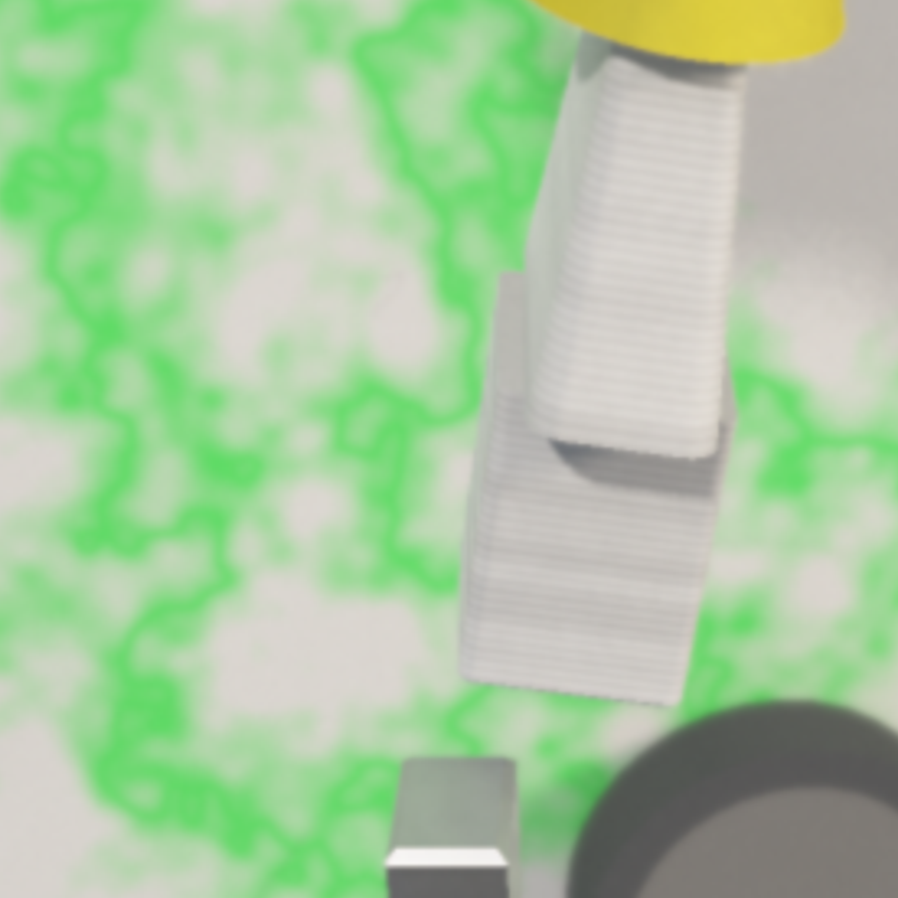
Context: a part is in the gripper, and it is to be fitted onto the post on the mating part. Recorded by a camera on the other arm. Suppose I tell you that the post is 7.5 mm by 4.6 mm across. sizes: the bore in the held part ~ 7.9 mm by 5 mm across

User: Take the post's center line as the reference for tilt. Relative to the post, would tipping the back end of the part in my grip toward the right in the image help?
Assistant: No
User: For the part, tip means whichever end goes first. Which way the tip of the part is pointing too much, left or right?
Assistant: It points too much to the left.
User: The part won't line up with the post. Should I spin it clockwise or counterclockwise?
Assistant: Spin it 2.9° clockwise.
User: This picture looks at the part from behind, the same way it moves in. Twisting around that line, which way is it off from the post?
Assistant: Counterclockwise.
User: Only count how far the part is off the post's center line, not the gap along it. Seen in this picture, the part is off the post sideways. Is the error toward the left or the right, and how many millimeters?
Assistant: Toward the right, 4.9 mm
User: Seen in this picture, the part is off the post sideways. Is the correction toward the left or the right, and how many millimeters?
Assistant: Toward the left, 4.9 mm
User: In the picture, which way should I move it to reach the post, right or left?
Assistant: left
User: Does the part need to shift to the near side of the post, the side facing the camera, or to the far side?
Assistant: near
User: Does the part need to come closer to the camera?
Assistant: Yes.
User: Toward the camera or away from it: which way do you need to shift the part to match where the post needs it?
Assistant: Toward
